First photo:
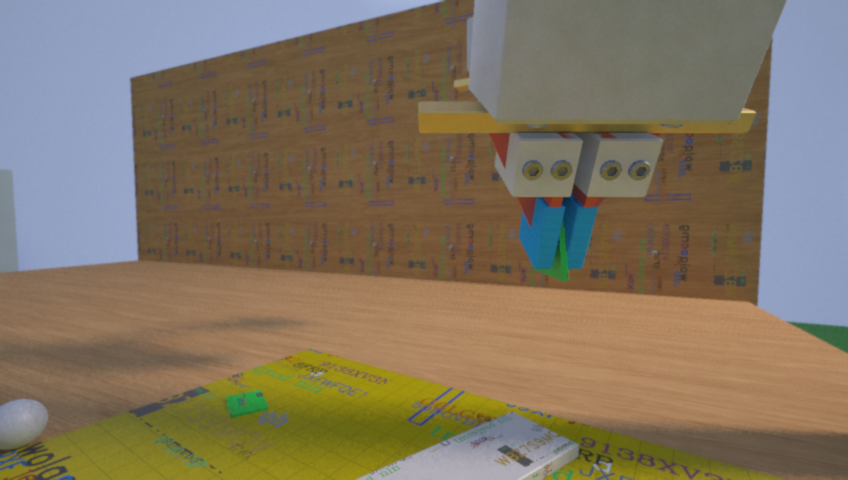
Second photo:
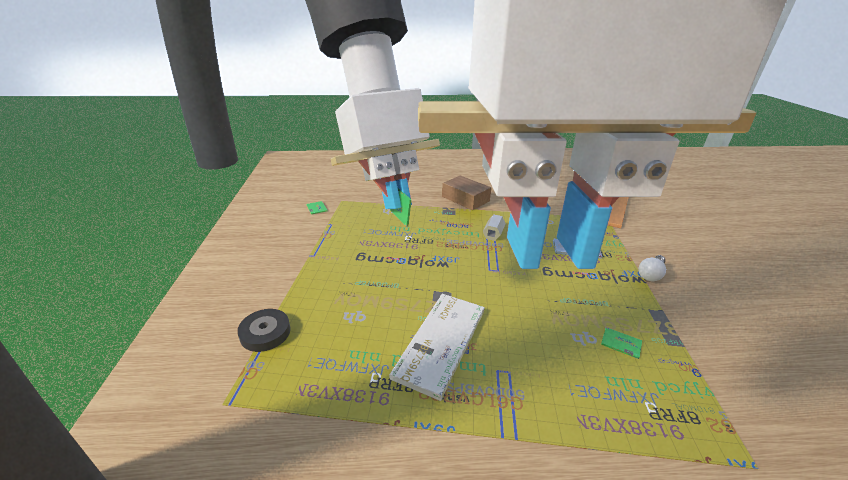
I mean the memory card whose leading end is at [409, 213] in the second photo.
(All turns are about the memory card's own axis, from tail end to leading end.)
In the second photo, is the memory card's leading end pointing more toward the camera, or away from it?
toward
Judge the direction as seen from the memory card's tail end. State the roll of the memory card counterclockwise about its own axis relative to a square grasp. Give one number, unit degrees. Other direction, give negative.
6
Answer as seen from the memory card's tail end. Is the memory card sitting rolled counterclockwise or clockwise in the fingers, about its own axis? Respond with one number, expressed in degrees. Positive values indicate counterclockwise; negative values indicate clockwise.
6
